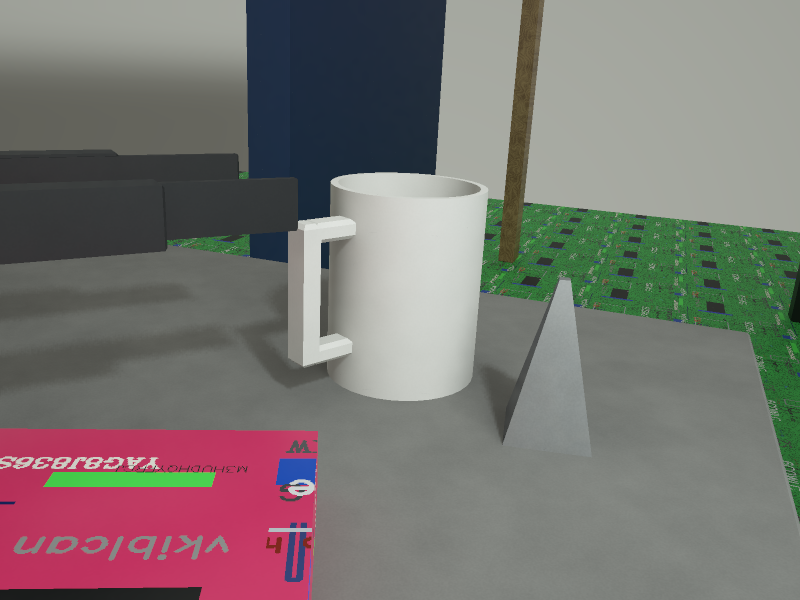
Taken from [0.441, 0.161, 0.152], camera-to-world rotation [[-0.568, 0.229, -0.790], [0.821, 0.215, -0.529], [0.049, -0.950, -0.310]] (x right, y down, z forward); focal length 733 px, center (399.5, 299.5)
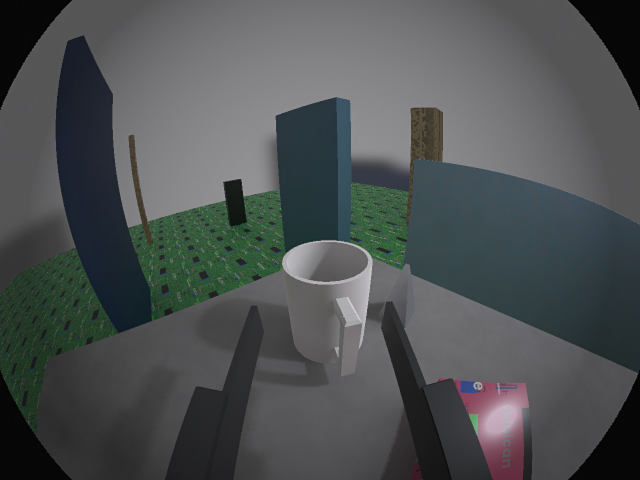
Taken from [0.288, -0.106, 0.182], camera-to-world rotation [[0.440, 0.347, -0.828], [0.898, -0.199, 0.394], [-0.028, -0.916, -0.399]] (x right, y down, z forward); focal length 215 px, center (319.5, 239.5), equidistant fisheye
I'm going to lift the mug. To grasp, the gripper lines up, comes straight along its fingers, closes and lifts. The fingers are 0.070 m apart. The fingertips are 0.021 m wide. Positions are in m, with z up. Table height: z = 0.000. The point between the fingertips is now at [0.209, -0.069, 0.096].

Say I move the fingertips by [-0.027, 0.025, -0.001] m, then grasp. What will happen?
A finger catches its edge, and pushes it aside.

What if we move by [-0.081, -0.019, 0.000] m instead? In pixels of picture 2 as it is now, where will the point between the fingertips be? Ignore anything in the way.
[258, 263]

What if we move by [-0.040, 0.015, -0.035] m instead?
[317, 312]

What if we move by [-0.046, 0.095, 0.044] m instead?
[396, 202]

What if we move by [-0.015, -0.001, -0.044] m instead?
[313, 347]

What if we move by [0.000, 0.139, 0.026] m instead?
[463, 230]

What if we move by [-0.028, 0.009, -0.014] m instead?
[316, 304]

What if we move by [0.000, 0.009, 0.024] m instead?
[336, 278]
